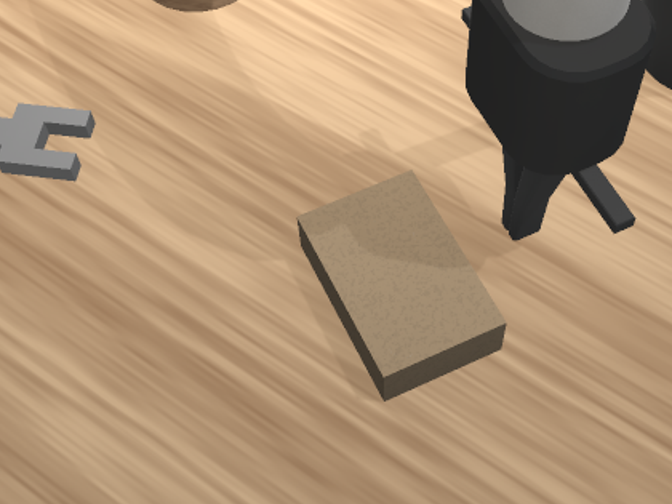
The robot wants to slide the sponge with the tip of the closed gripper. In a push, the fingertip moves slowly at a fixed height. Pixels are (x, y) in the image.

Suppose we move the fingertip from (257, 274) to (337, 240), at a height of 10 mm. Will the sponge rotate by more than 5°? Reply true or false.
true
